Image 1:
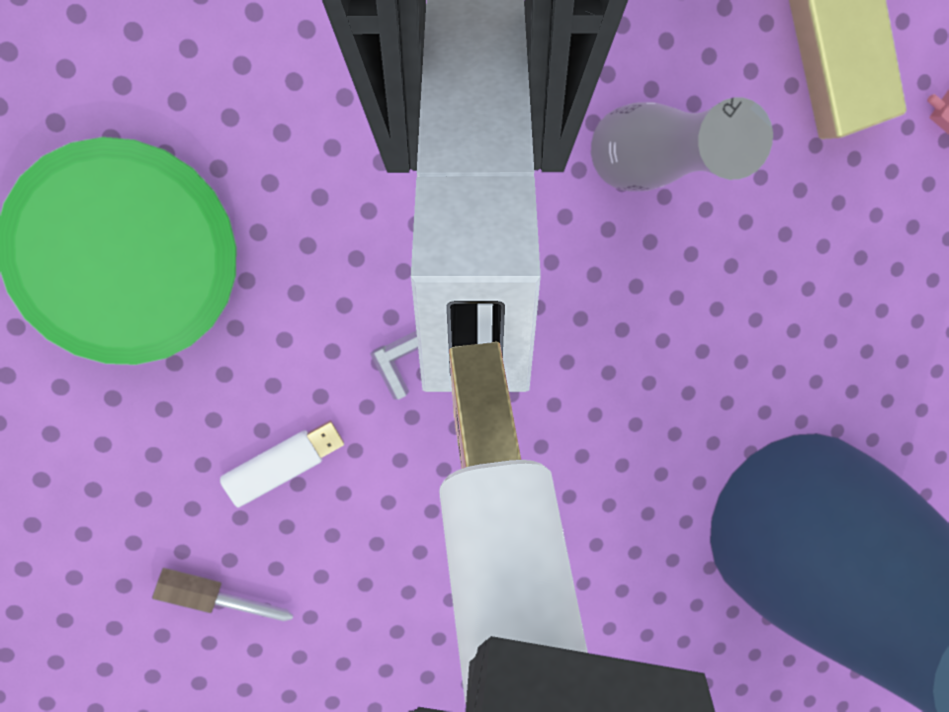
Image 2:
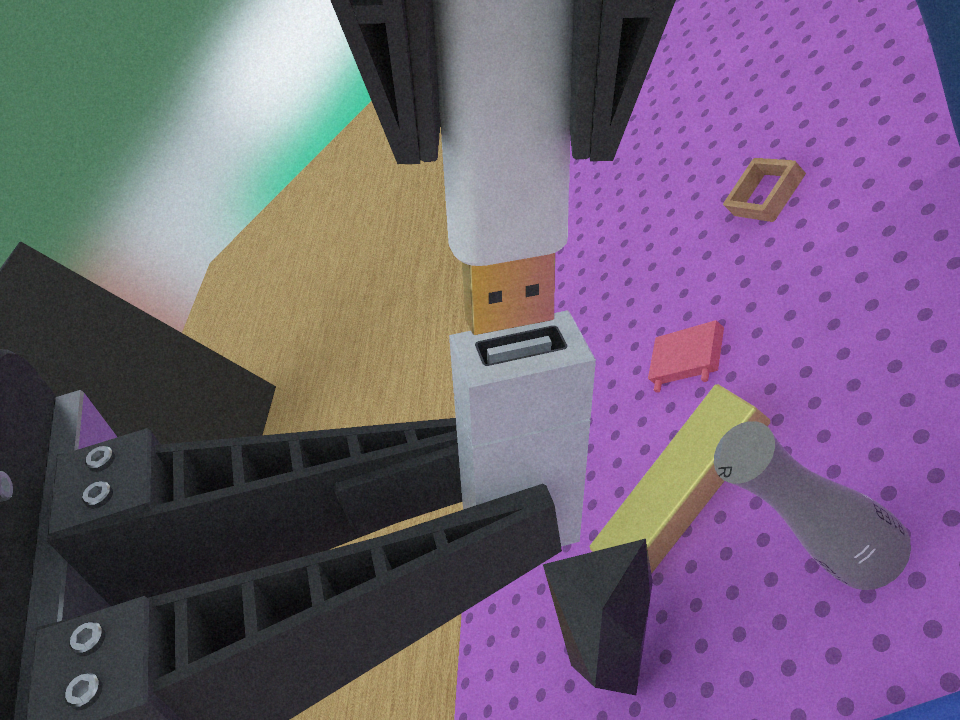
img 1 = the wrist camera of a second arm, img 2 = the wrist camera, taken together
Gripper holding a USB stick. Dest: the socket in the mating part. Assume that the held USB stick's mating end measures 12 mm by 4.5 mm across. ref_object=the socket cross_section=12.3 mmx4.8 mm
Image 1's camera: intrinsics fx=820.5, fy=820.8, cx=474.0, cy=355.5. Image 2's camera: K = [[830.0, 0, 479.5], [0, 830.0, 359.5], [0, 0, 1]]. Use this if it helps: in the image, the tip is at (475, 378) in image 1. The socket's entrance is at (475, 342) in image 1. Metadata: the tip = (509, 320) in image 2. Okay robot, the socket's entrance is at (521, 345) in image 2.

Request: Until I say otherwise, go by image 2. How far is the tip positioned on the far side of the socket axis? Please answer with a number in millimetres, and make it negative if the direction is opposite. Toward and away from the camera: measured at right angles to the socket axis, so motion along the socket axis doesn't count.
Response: -0.6
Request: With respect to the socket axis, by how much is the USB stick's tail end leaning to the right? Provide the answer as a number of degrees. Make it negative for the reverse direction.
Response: -1
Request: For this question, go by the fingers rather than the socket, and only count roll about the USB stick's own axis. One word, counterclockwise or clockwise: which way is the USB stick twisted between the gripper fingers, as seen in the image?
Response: counterclockwise
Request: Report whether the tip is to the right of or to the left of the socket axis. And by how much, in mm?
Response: 1.6 mm left
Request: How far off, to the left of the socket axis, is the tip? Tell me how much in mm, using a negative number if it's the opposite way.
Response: 1.6
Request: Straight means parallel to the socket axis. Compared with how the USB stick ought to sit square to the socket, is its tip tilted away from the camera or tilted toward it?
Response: Toward it
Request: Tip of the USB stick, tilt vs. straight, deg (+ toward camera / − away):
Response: 8°
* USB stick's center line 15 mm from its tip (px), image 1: (499, 532)
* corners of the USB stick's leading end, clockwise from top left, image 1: (448, 346), (499, 339), (498, 407), (453, 413)
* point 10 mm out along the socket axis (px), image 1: (475, 431)
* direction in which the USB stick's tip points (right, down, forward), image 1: [-0.14, -0.83, 0.54]
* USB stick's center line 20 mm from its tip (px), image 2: (506, 189)
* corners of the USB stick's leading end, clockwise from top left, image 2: (464, 319), (544, 304), (554, 320), (473, 336)
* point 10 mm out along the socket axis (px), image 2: (521, 292)
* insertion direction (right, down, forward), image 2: [0.03, 0.72, 0.70]
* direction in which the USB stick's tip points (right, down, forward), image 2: [0.04, 0.81, 0.59]
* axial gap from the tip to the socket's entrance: 5.4 mm
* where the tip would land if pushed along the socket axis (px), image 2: (509, 348)
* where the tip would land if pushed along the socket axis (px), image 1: (475, 331)
